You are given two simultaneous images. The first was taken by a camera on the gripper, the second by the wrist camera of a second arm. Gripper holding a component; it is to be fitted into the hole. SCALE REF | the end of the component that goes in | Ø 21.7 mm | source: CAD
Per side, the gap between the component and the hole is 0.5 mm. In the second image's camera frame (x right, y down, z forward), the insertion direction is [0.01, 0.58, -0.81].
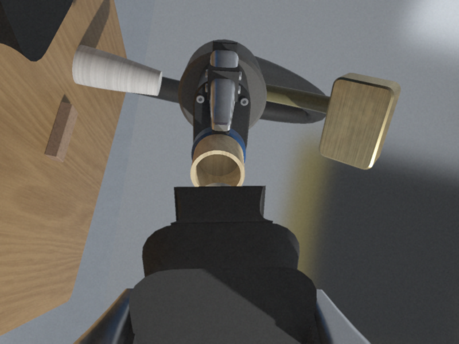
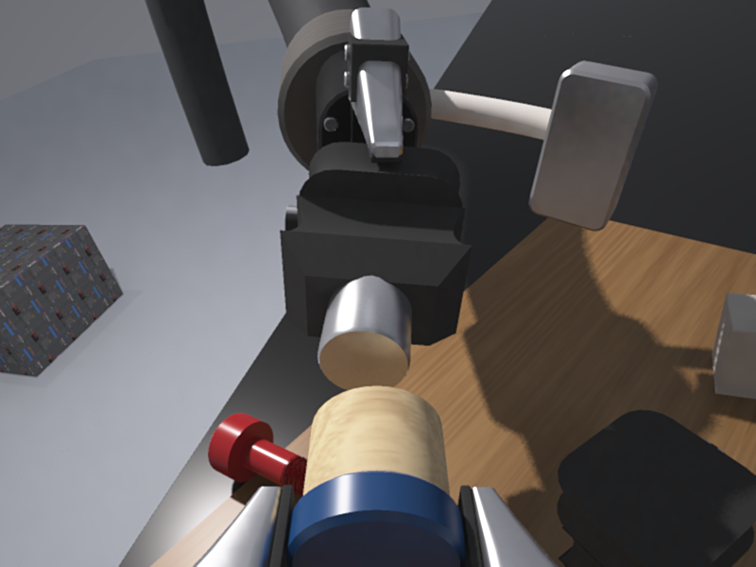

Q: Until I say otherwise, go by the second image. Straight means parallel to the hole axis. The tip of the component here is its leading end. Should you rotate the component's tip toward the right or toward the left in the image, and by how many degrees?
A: Toward the right, 3.7°

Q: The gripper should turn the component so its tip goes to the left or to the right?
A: So the tip goes to the right.

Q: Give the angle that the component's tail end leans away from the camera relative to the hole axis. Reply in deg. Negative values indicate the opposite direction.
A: -2.8

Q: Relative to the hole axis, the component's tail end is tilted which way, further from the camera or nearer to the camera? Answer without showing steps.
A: Nearer

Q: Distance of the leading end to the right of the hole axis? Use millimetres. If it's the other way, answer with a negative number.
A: -3.3

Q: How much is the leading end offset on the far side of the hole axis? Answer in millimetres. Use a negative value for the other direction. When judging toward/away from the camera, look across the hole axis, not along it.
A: -0.8

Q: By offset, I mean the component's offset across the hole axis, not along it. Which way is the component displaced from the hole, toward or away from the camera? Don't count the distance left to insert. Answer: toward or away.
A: toward

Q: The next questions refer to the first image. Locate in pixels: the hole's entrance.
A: (217, 174)

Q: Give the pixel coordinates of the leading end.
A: (218, 203)

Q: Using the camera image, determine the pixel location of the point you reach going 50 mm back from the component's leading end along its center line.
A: (221, 285)

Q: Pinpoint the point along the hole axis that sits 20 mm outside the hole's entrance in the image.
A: (216, 197)

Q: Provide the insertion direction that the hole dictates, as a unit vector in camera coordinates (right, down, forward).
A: [-0.01, -0.50, 0.86]

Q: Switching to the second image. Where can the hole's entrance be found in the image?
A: (377, 432)

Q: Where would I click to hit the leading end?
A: (363, 363)

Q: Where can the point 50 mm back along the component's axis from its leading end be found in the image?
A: (378, 243)

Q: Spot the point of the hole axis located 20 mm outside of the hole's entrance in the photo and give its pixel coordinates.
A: (377, 364)

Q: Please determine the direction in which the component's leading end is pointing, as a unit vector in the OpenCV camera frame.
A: [-0.06, 0.62, -0.78]

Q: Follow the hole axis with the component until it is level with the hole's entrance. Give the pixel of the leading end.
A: (361, 429)

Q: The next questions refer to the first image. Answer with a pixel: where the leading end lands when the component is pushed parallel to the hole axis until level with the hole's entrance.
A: (219, 180)
